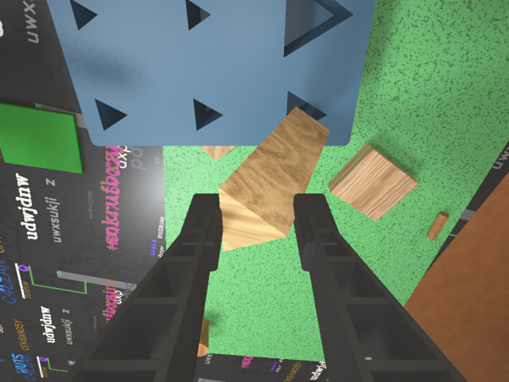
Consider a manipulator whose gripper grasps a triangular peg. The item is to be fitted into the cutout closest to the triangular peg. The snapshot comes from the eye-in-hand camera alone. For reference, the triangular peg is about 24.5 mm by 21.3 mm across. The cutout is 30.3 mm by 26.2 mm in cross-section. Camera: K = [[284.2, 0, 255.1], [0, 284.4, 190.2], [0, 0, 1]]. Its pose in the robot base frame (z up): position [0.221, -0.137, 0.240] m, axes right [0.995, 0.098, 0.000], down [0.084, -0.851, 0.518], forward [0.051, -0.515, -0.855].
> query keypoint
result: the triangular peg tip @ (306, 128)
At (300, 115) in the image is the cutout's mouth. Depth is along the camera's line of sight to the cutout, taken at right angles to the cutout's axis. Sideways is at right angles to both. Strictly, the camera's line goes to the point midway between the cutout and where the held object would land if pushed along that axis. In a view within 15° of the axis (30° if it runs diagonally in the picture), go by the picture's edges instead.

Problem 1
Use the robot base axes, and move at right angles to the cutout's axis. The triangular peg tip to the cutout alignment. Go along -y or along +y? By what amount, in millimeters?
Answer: +y, 3.1 mm
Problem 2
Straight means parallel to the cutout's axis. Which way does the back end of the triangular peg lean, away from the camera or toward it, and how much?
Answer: Toward the camera, 10.4 degrees.
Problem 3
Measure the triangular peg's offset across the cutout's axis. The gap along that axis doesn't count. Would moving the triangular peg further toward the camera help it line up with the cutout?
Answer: Yes
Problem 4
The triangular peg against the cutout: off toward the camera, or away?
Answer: away
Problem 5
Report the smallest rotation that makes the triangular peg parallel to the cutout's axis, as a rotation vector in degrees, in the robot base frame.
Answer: [-1, 20, 0]
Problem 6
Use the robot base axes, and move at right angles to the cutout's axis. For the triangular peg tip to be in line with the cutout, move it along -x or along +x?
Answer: -x
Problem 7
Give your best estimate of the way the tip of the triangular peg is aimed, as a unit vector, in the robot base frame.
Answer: [0.34, 0.02, -0.94]
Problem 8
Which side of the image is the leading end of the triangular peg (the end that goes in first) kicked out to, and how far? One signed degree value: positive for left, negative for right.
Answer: -16.9°
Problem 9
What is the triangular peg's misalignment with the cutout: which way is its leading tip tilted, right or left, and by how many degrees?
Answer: Right, 16.9 degrees
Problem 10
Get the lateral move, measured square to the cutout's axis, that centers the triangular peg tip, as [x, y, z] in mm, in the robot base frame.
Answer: [-2.1, 3.1, 0.0]
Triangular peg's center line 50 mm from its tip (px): (284, 160)
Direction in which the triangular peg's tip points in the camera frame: [0.34, -0.48, 0.81]
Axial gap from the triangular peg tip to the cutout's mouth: 15.2 mm
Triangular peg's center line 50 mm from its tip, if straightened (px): (323, 164)
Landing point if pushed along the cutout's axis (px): (302, 120)
